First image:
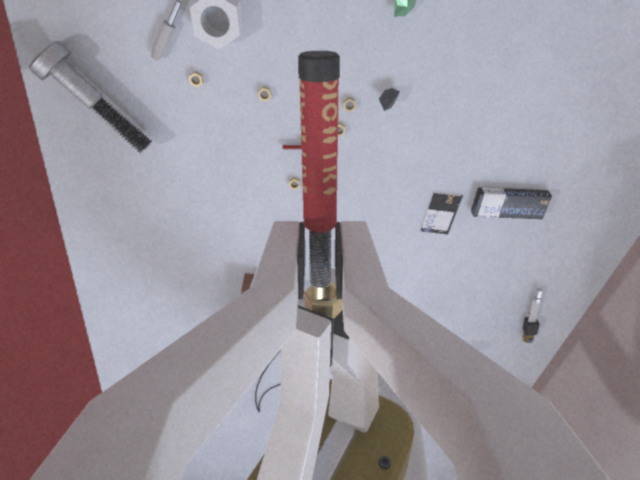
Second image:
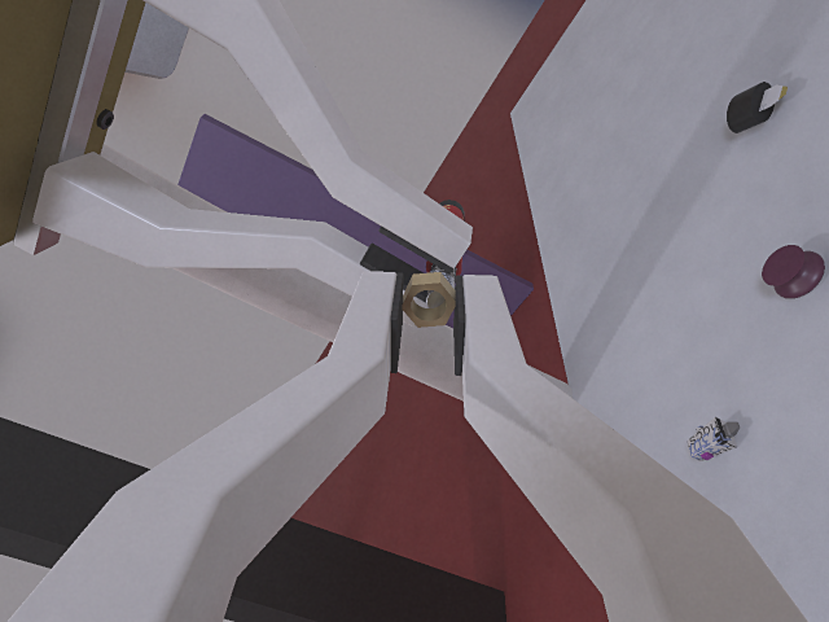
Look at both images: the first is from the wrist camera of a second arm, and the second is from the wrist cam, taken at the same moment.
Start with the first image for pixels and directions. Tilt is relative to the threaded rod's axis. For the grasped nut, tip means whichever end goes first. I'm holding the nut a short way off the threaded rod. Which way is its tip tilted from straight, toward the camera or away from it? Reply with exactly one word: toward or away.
toward

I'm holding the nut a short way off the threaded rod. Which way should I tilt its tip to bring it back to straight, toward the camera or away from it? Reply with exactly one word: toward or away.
away

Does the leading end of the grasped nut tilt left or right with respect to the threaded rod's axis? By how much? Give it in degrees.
Right, 1 deg

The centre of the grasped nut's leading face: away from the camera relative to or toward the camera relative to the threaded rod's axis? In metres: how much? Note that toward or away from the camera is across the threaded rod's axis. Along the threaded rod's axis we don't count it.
Toward, 0.0031 m

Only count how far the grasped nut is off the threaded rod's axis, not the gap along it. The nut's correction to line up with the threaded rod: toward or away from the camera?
Away

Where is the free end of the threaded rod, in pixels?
(320, 282)

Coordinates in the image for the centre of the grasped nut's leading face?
(324, 292)

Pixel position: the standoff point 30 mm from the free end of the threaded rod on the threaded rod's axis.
(321, 361)

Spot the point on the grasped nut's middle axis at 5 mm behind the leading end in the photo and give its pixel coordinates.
(324, 306)

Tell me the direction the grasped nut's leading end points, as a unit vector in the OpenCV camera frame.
[0.01, -0.83, -0.56]

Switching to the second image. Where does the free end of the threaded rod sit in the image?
(440, 302)

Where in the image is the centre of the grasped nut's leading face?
(429, 293)

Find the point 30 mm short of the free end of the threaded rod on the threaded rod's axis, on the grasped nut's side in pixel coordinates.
(431, 383)

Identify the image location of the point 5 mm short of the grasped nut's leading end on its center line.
(428, 305)

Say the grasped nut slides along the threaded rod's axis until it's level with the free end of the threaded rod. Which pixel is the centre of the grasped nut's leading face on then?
(429, 291)

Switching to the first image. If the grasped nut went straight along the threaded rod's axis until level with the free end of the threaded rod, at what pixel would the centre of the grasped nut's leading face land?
(324, 289)
